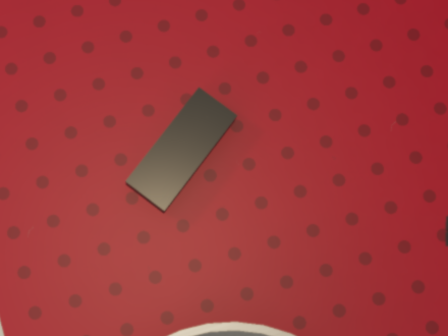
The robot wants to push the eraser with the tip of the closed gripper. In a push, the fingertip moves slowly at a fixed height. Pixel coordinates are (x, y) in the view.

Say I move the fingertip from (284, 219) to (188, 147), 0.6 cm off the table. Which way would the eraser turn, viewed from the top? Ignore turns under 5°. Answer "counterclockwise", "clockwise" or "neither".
counterclockwise
